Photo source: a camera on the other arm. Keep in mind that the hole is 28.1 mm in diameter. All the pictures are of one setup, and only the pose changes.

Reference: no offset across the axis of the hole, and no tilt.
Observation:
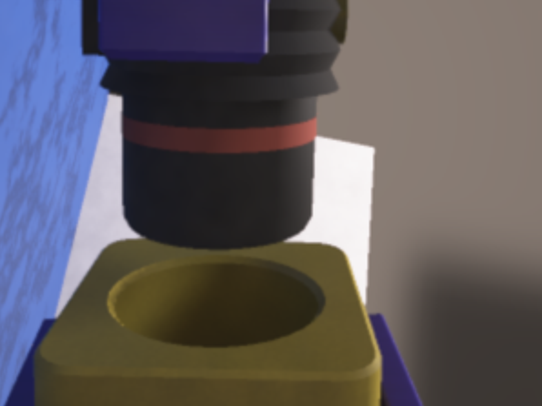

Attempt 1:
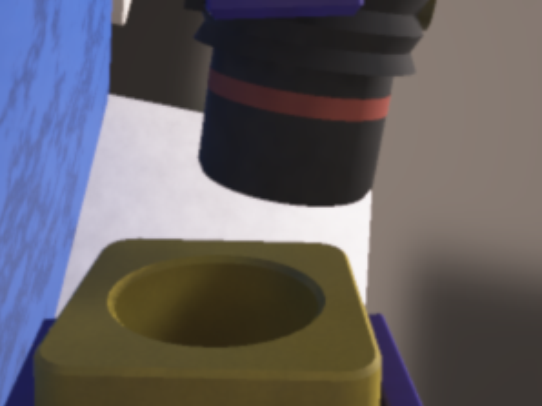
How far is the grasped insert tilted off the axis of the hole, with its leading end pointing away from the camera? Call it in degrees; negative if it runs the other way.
3
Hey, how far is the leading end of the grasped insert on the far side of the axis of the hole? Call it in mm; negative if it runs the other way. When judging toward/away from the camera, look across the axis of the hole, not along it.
7.3
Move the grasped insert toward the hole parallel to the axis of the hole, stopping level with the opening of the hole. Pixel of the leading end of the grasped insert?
(281, 274)

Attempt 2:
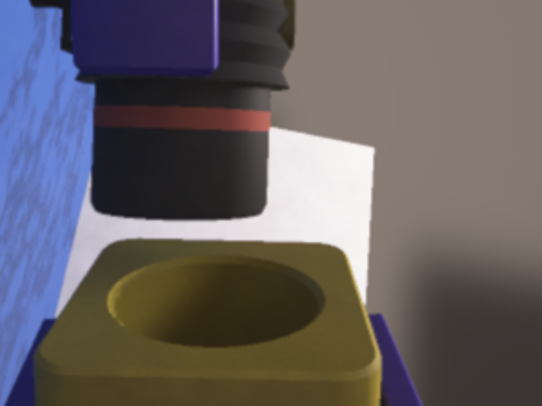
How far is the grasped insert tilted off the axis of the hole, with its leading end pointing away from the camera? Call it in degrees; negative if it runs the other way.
-11
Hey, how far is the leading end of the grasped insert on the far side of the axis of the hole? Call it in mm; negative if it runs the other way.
7.7
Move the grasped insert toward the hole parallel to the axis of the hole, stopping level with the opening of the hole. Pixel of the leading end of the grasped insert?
(179, 273)

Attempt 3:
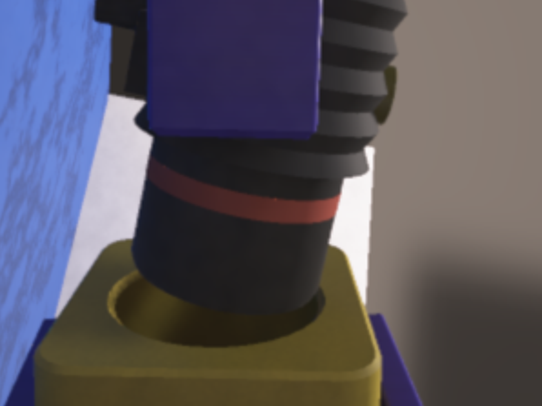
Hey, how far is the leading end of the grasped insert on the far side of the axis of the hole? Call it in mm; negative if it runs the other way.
-1.8
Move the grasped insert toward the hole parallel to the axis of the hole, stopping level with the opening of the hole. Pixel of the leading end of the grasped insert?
(223, 299)

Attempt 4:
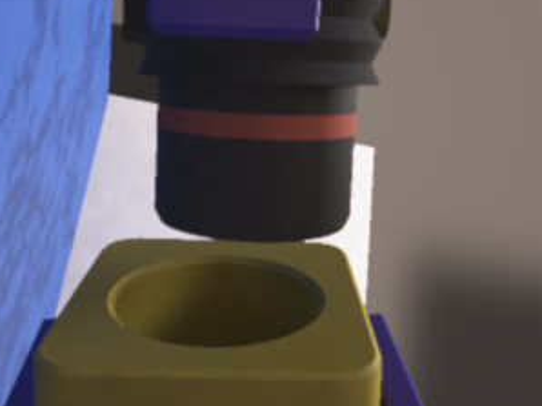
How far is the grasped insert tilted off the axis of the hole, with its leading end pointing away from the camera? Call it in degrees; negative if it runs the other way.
-5
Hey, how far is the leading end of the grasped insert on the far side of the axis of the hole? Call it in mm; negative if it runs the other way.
-3.1
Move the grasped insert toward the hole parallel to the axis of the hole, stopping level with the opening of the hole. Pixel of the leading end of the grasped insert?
(250, 304)

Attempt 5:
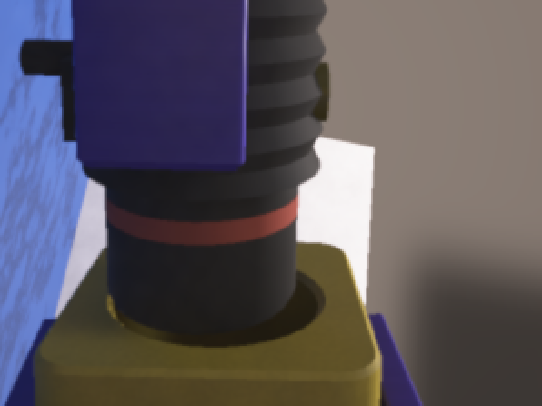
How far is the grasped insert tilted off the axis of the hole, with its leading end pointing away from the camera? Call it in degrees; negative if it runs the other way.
4
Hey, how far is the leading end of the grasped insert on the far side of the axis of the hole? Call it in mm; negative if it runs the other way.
0.2
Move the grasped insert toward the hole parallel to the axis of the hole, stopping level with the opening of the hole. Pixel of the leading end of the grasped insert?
(202, 293)

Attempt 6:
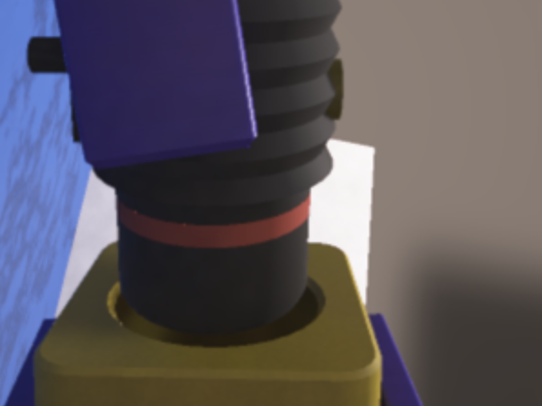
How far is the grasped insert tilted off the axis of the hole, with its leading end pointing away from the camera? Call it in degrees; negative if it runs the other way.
7
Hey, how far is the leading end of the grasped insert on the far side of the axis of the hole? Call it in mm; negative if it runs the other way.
0.1
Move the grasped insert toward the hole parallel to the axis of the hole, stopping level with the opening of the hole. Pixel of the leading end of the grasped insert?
(213, 293)

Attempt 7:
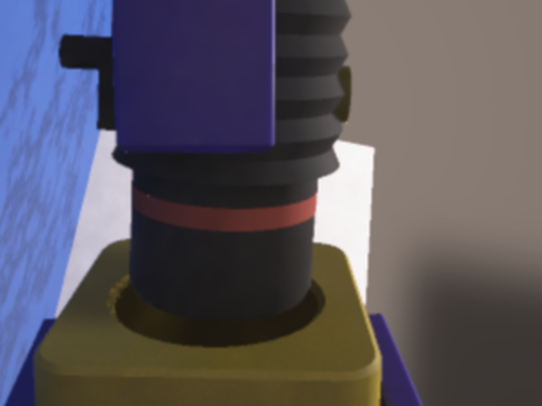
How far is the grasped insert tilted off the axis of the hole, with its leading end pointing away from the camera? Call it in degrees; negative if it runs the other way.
0
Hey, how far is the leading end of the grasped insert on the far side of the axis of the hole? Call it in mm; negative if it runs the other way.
2.6
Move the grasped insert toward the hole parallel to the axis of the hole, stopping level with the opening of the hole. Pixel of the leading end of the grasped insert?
(220, 286)
